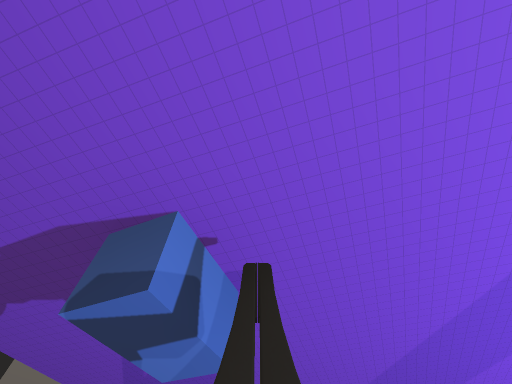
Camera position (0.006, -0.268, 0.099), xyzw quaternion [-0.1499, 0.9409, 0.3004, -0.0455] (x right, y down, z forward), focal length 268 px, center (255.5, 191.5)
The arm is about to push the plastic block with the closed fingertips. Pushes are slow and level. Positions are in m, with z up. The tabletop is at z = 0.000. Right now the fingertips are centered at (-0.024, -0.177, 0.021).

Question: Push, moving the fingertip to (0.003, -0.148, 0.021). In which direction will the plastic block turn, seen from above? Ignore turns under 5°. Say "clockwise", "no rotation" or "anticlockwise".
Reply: no rotation
